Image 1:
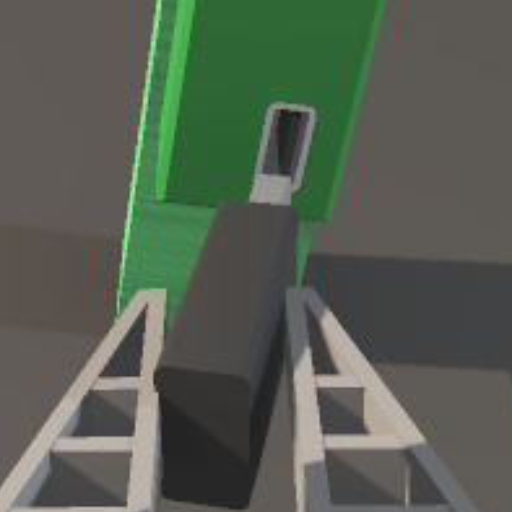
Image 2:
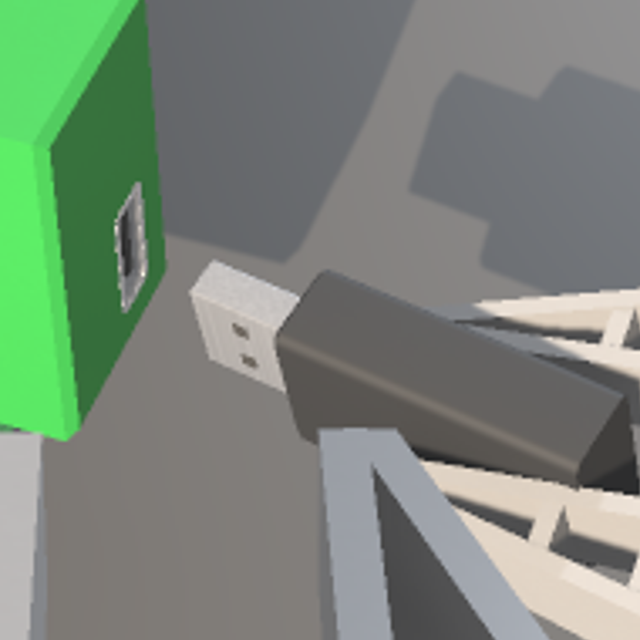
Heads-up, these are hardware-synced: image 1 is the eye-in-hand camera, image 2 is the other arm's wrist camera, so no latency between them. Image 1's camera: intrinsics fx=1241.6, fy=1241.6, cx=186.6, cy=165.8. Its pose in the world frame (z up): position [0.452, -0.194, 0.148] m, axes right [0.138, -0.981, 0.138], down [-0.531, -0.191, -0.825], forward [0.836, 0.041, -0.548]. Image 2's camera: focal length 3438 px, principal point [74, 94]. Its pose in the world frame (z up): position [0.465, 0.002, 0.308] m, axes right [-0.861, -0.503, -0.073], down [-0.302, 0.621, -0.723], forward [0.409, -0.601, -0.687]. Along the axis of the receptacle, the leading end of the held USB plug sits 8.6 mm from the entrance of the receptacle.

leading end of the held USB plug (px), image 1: [273, 213]
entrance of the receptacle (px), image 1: [284, 148]
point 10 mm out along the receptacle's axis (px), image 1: [288, 189]
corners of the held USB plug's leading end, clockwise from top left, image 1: [257, 172], [291, 176], [289, 252], [256, 249]
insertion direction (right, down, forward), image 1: [0.02, -0.55, 0.83]
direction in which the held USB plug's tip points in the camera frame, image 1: [0.22, -0.48, 0.85]
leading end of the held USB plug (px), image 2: [210, 309]
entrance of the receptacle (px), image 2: [131, 248]
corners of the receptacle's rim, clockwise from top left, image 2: [137, 188], [144, 273], [126, 306], [118, 221]
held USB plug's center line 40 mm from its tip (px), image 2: [557, 460]
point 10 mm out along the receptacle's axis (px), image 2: [223, 272]
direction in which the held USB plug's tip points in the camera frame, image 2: [-0.81, -0.33, 0.49]
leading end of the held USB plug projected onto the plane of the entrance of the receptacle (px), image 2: [131, 288]
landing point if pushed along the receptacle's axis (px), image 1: [271, 177]
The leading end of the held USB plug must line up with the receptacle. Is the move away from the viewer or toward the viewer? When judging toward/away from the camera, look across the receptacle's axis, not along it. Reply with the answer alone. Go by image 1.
toward
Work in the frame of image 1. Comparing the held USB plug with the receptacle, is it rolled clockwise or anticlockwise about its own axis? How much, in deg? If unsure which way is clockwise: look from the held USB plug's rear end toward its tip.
anticlockwise, 10 deg
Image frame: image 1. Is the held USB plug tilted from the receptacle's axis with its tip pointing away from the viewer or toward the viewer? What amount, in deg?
away, 5 deg
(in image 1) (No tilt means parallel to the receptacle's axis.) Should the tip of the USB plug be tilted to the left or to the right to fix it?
The tip should be tilted to the left.
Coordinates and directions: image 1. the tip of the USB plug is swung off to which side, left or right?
right
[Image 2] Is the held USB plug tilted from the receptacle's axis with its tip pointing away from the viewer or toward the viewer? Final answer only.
away
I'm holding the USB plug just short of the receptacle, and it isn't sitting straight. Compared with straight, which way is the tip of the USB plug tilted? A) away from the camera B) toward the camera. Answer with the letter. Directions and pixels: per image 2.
A
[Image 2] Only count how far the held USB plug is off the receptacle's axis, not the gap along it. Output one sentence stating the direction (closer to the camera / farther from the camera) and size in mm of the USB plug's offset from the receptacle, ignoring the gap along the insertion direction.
The USB plug is 3.2 mm farther from the camera.
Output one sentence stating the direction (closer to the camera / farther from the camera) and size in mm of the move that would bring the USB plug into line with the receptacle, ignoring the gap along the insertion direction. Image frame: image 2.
Move it 3.2 mm closer to the camera.
